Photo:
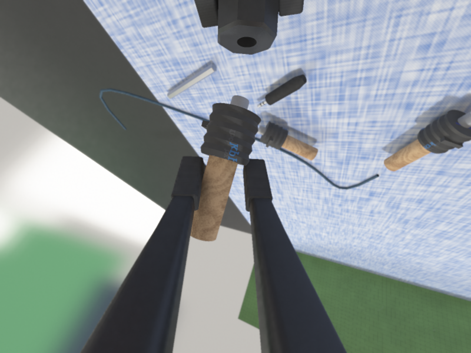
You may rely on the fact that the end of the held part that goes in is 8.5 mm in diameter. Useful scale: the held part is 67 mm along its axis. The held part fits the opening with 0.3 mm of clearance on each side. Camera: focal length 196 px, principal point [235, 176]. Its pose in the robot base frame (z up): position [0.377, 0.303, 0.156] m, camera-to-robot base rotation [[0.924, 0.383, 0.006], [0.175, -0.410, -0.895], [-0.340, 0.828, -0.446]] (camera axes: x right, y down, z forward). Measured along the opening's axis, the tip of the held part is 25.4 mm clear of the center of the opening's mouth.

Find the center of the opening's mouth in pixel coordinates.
[246, 42]
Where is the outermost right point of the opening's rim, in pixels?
[256, 42]
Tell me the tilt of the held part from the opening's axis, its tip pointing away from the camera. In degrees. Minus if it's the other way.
6.6
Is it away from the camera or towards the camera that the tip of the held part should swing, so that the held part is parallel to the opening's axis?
Towards
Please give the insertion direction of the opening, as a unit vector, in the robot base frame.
[-0.34, 0.54, -0.77]
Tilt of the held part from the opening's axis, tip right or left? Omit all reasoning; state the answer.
Right
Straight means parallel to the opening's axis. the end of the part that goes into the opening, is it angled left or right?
right
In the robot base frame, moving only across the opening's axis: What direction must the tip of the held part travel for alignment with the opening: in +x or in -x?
+x
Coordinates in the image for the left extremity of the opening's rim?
[236, 42]
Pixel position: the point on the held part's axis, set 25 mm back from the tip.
[226, 150]
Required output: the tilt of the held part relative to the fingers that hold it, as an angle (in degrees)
51.2
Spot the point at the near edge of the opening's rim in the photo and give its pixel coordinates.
[247, 36]
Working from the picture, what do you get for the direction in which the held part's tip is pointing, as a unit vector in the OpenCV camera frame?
[0.28, -0.96, -0.03]
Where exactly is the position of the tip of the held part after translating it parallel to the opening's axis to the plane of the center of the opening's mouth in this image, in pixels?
[243, 40]
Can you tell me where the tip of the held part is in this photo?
[240, 99]
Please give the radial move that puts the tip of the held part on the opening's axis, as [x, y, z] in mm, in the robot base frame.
[1.4, -0.8, -1.2]
